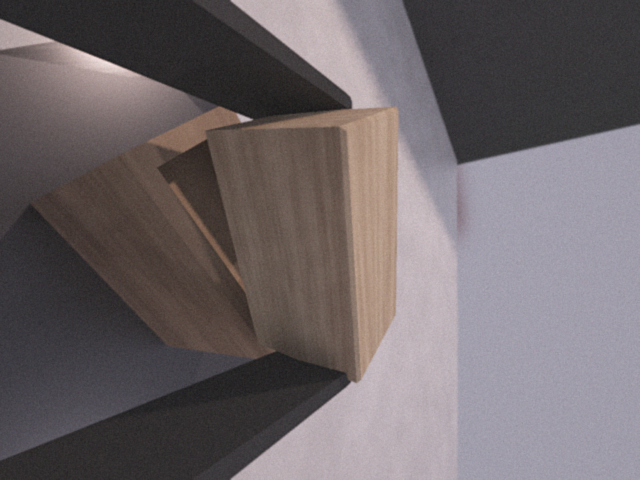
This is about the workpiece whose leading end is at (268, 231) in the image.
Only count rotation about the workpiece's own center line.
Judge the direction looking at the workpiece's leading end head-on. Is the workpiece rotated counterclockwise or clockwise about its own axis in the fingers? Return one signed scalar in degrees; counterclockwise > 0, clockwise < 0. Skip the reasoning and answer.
-26

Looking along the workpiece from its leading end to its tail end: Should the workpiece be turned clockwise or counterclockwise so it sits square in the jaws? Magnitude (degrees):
Counterclockwise, 26°
